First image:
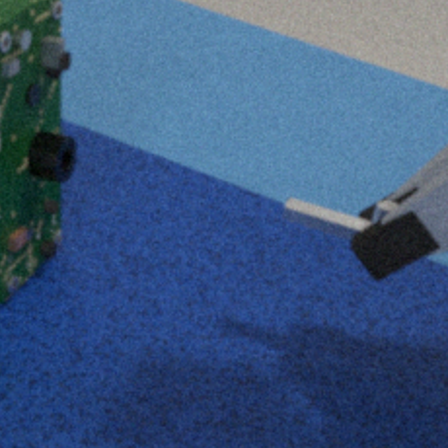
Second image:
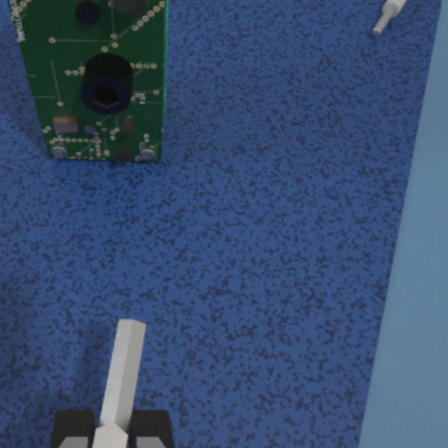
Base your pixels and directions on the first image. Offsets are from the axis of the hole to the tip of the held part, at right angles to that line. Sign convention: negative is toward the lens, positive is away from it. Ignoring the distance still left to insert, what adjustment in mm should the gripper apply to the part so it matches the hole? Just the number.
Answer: -16
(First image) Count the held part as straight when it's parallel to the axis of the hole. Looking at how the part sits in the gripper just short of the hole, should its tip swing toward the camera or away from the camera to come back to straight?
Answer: Its tip should swing 4° toward the camera.
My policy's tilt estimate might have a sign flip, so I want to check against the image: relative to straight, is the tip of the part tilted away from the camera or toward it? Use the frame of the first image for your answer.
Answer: The tip is tilted away from the camera.
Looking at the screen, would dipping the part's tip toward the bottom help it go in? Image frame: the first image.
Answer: Yes
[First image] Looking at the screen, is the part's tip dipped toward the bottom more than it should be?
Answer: No
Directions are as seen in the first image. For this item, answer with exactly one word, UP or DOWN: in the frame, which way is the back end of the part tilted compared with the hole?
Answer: DOWN
